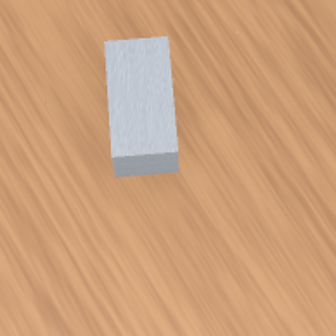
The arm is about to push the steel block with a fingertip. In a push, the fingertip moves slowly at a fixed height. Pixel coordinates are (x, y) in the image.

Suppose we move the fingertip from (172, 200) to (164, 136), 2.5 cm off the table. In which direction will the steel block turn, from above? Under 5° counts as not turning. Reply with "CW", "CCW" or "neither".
CCW
